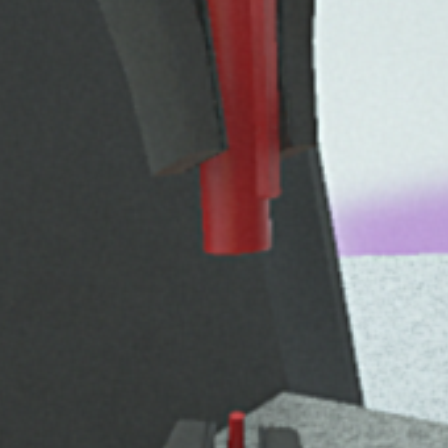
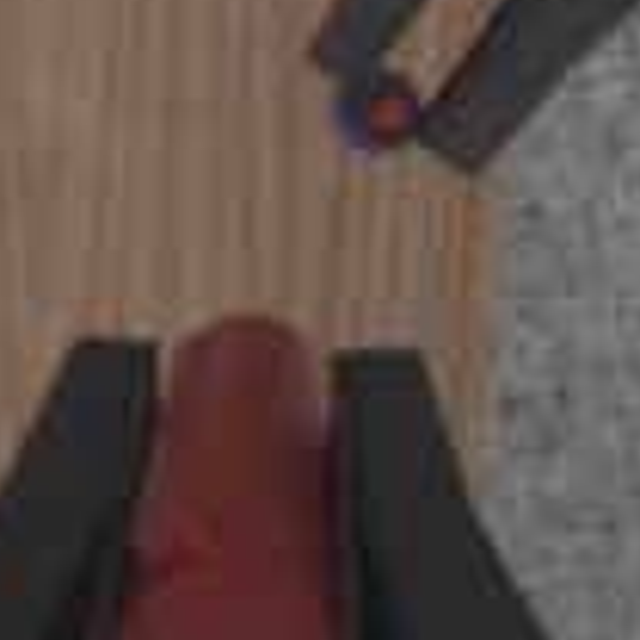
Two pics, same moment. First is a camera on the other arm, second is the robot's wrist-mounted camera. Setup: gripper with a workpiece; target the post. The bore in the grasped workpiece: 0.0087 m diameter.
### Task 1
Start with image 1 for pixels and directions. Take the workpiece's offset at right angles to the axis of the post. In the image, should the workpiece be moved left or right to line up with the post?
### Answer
Right
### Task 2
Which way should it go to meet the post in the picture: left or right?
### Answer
Right
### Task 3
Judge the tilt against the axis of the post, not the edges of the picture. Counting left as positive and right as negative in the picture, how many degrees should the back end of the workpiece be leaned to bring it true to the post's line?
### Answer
-4.9°
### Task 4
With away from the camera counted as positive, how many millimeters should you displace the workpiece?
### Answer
-26.3 mm
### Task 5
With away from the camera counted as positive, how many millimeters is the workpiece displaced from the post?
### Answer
26.3 mm
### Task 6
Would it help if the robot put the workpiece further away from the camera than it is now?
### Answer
No
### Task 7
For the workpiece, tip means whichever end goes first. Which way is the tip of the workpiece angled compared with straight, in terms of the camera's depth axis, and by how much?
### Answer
Toward the camera, 7.6°
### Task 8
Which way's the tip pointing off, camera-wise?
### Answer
Toward the camera.
